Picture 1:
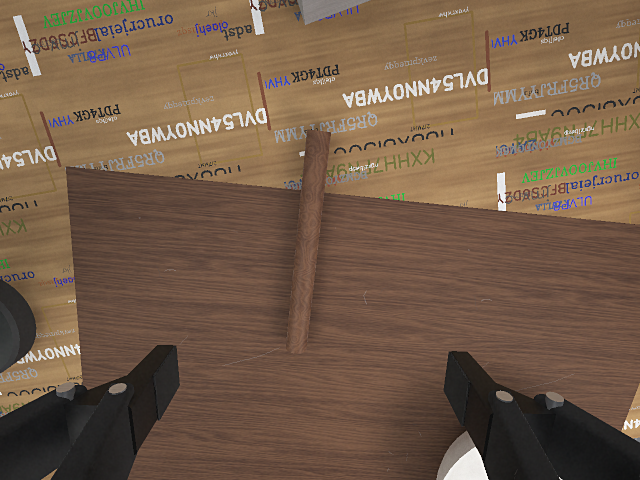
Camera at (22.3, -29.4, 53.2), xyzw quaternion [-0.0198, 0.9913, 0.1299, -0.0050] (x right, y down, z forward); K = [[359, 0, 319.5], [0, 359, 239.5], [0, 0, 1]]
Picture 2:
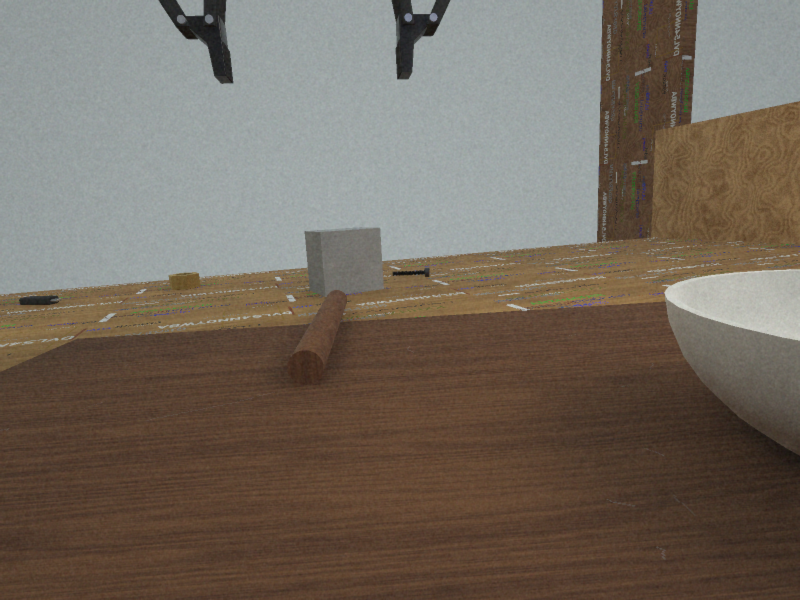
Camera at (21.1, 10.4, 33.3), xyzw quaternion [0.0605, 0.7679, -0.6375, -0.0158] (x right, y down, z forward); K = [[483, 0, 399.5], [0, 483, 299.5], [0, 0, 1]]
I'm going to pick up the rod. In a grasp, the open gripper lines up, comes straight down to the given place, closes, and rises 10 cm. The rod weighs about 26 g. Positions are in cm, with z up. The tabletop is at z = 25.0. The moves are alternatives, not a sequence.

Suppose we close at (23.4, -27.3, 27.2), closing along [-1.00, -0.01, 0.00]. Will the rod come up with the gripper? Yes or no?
No

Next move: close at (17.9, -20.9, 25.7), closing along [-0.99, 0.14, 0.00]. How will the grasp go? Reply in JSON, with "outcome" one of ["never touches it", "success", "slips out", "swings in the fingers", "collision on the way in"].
{"outcome": "collision on the way in"}

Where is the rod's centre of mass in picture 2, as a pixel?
(325, 324)

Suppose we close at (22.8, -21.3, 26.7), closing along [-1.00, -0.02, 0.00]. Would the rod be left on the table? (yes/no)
yes

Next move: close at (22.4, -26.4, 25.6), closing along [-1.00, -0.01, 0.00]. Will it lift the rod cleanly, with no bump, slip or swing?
Yes.

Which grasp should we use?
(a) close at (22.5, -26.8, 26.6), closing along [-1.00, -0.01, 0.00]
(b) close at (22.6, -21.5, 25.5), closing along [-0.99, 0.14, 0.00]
(b)

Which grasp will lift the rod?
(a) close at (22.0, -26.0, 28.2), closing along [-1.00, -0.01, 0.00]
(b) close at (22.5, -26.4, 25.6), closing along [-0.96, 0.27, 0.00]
(b)

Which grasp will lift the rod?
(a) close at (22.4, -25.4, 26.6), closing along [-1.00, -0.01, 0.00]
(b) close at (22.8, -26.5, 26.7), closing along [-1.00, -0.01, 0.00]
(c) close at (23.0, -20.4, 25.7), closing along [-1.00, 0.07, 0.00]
(c)
